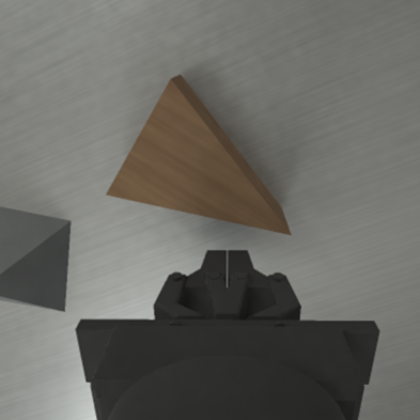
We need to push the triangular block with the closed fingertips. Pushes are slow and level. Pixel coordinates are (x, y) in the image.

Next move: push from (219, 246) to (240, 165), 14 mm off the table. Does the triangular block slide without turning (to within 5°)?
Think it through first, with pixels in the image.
In the image, it goes mostly up.
The center of mass is at (194, 163).
The push's line passes right of the center of mass.
Pushing up, right of the center of mass, turns it counterclockwise.
Answer: No
